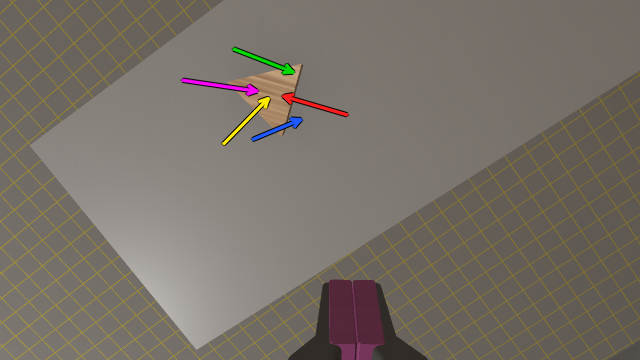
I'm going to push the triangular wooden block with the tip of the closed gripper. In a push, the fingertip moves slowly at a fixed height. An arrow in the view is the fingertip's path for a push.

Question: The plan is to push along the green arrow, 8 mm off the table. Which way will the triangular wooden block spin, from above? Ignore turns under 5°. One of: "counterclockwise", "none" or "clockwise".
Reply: clockwise
